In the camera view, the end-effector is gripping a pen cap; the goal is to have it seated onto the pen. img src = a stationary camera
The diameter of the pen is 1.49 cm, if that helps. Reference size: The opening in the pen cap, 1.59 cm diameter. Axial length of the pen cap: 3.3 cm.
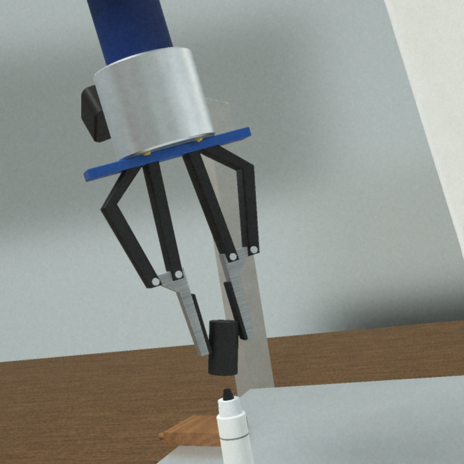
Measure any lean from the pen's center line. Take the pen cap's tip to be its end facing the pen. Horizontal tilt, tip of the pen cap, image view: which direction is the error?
Left
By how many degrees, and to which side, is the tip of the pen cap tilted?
10.5° to the left
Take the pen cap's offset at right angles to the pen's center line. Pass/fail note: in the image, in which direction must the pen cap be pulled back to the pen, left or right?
Right
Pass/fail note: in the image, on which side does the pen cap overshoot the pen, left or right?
Left
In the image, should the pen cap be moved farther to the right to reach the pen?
Yes
